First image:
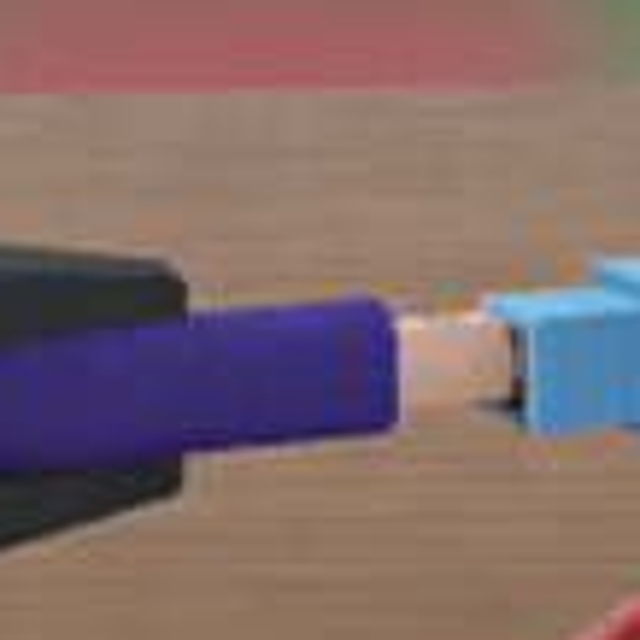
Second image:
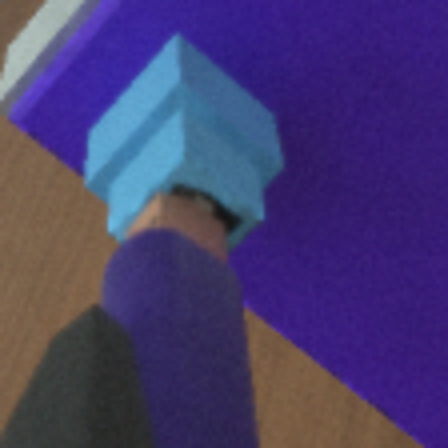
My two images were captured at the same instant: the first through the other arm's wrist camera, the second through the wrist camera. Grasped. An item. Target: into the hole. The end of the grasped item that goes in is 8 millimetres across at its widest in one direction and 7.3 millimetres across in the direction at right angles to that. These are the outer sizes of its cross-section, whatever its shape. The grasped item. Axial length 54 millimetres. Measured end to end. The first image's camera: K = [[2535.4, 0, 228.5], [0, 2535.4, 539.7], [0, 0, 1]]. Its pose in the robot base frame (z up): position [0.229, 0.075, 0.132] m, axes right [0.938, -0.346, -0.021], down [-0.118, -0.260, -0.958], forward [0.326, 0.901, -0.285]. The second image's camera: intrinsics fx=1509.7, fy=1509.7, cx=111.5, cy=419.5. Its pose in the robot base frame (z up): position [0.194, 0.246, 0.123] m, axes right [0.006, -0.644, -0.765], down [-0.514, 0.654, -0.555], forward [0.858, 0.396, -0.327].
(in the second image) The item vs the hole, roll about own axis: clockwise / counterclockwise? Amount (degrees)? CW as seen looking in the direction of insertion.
counterclockwise, 3 degrees
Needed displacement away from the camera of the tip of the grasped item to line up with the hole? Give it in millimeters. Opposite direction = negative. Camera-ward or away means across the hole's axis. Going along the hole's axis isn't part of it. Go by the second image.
-0.4
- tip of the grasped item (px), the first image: (496,352)
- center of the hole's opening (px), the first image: (503,364)
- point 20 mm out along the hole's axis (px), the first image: (308,384)
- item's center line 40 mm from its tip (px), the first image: (97,392)
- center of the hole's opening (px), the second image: (186,227)
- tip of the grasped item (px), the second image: (170,231)
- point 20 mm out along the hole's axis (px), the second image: (191,319)
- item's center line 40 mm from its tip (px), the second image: (177,444)
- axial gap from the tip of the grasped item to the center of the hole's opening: 0.1 mm
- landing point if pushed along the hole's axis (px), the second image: (170,231)
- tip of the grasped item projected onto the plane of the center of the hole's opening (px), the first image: (497,352)
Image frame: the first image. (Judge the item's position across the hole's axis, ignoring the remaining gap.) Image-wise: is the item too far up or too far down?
Too far up
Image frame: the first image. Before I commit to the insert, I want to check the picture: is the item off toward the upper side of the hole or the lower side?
It's off toward the upper side in the picture.
